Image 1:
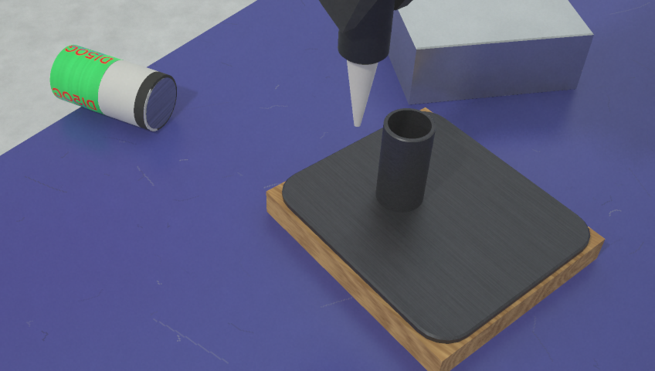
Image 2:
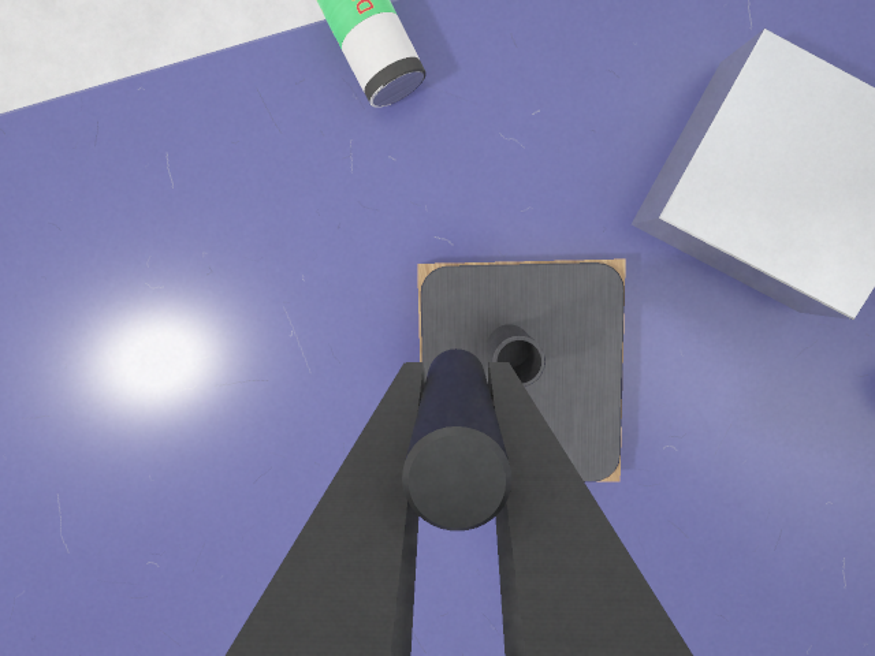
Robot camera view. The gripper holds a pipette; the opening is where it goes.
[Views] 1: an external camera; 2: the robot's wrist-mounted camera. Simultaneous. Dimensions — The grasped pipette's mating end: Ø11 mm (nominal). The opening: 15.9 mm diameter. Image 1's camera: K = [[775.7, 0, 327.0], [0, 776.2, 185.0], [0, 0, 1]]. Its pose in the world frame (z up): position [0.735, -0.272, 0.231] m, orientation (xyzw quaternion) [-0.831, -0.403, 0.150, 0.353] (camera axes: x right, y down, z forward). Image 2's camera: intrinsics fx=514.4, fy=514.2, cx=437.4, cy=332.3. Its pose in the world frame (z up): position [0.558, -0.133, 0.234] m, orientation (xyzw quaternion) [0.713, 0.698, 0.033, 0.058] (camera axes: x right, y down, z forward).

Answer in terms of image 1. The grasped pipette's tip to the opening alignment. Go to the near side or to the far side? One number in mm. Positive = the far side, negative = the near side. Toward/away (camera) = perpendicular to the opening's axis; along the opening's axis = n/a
14

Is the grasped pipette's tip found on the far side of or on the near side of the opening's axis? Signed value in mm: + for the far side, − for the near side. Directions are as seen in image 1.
-14

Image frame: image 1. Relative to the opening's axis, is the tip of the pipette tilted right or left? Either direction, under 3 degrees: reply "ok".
ok

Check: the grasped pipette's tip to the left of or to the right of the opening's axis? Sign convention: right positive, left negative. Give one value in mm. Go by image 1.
-18
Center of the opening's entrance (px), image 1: x=409, y=124
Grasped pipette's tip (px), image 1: x=357, y=124
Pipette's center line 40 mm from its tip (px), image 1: x=365, y=24
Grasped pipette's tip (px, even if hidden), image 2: x=456, y=357
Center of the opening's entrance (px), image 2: x=519, y=362
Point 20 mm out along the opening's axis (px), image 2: x=526, y=373
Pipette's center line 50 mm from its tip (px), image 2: x=456, y=393
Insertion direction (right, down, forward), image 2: [0.03, -0.13, 0.99]
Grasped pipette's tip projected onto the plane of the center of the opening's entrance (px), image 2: x=456, y=353
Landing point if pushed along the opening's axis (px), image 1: x=355, y=143
